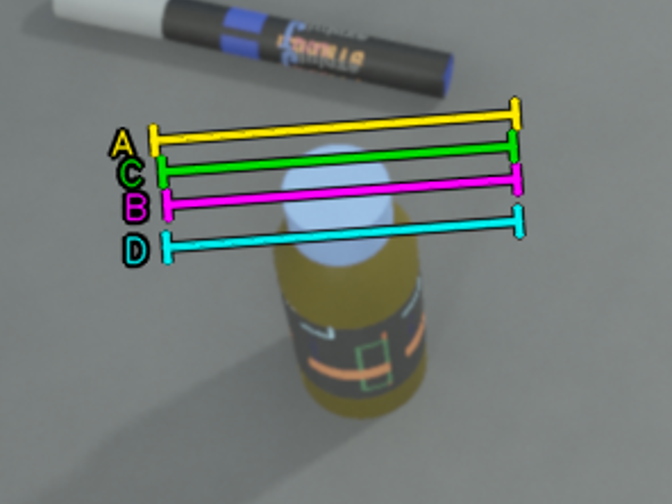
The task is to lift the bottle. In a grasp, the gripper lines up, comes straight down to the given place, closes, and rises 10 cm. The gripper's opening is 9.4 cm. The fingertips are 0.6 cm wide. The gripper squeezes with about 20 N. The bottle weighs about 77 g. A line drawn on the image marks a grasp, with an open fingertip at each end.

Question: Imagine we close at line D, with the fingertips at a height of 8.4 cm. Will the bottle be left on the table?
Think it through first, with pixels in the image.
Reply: Open fingertips: [166, 247] and [518, 221]
Way in: clear.
The fingers overlap it by 1.7 cm from their tips.
Width at the pads: 2.7 cm
Once gripped, the pads press on it about 5° from head-on.
Weight: about 77 g
Center of mass: [352, 292], 0.3 cm horizontally from the middle of where it's gripped
The pads can hold that.
Answer: No
